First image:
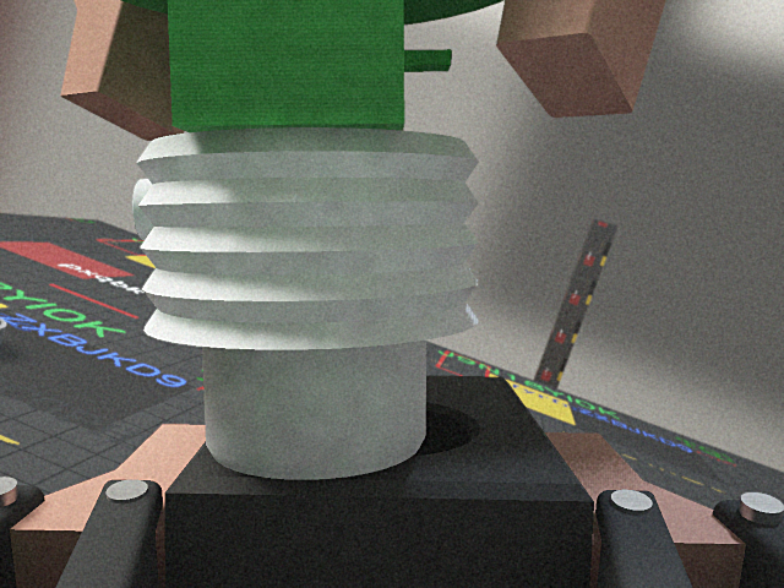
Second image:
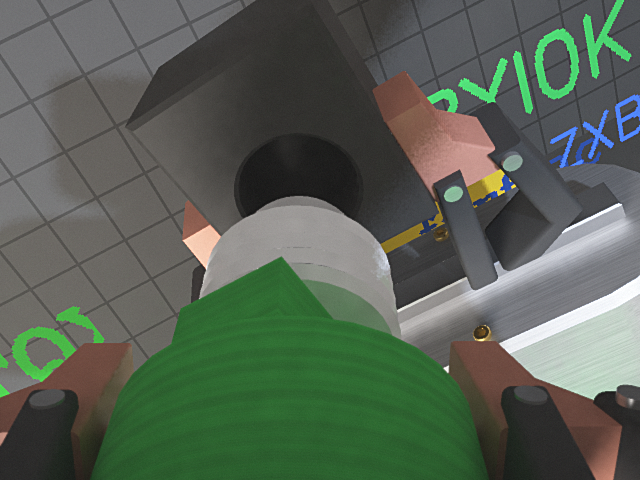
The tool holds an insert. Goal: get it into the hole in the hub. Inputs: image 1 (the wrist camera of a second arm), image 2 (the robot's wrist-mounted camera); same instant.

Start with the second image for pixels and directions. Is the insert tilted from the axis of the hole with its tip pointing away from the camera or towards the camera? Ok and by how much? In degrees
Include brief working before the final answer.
Tip at (299, 242)
50 mm back along its center line: (294, 409)
If it were straight, that would be at (303, 406)
The difference has a component of 3.0 px away from the camera
At about 3.9 px/mm, that's 3.0 / 3.9 = 0.8 mm
Its tail end leans asin(0.8 / 50) = 1° that way, so its tip points towards the camera
So: Towards, 1 degree
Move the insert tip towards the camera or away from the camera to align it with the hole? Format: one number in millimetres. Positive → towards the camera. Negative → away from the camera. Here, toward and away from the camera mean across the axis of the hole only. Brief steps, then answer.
The second image: tip at (299, 242), hole at (299, 193)
The first image: tip at (317, 442), hole at (375, 423)
Let g be the gap along the axis, d the offset away from the second image's camera, and s the offset to the right in the second image
s ≈ -0.1 mm
In the second image it looks 11.9 mm out along the axis: 0.49 g + 0.87 d = 11.9
In the first image it looks -2.6 mm out along the axis: 0.96 g - 0.24 d - 0.15 s = -2.6
Solving: g = 0.6 mm, d = 13.3 mm
So: 13.3
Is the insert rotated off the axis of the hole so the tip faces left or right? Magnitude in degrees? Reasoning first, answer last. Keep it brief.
Tip at (299, 242)
50 mm back along its center line: (294, 409)
If it were straight, that would be at (303, 406)
The difference has a component of 8.5 px left
At about 5.81 px/mm, that's 8.5 / 5.81 = 1.5 mm
Its tail end leans asin(1.5 / 50) = 2° that way, so its tip points right
So: Right, 2 degrees
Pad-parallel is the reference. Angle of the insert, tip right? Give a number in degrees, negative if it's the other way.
1
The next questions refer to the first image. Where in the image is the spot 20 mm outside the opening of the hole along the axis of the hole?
(378, 283)
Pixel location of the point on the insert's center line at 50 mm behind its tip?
(309, 38)
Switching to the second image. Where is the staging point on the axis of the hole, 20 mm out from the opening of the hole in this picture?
(300, 242)
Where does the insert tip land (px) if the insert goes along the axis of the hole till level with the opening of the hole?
(299, 241)
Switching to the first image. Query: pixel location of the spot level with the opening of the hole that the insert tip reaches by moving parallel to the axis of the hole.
(317, 447)
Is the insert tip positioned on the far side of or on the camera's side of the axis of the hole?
Camera's side
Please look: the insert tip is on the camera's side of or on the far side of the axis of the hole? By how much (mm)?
Camera's side, 11.0 mm
